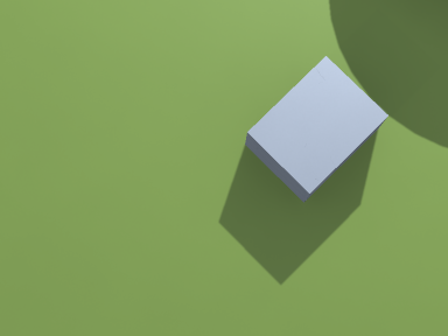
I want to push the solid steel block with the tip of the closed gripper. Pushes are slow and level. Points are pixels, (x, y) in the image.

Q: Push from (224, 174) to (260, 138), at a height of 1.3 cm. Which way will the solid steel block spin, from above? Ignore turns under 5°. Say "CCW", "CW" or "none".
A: CW
